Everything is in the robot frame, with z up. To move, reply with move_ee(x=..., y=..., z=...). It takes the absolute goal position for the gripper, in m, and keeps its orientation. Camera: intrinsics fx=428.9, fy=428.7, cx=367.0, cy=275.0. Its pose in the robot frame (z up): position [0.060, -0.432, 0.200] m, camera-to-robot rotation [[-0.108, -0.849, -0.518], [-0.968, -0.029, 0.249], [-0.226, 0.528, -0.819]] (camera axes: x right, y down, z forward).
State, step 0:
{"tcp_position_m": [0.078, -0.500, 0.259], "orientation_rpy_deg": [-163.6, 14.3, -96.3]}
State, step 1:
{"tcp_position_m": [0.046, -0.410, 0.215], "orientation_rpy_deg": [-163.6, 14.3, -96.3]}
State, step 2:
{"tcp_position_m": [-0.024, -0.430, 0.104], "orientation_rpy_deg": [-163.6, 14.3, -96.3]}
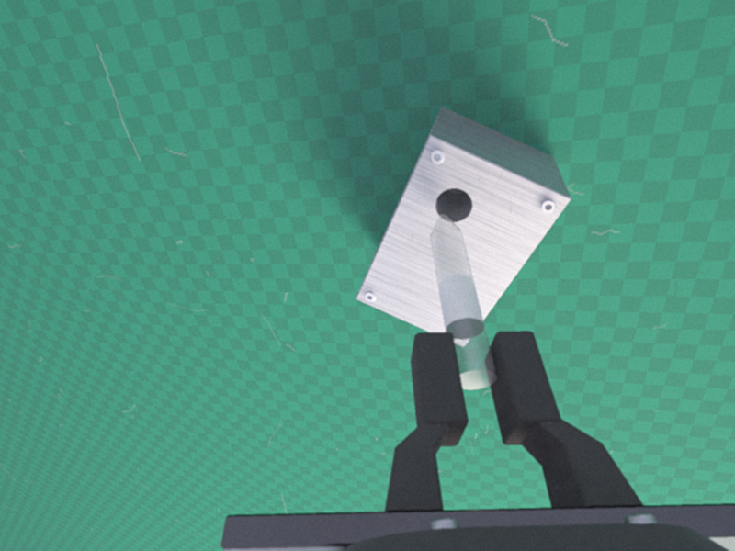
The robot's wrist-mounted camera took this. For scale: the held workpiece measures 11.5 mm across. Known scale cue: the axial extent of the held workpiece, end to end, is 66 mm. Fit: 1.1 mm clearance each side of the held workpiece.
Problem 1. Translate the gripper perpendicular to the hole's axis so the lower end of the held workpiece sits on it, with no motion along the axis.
move_ee(x=-0.021, y=-0.434, z=0.104)

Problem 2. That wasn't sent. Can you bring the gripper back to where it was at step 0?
move_ee(x=0.078, y=-0.500, z=0.259)

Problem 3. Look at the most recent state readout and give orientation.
[-163.6, 14.3, -96.3]

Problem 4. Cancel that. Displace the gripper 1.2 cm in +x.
move_ee(x=-0.012, y=-0.430, z=0.104)
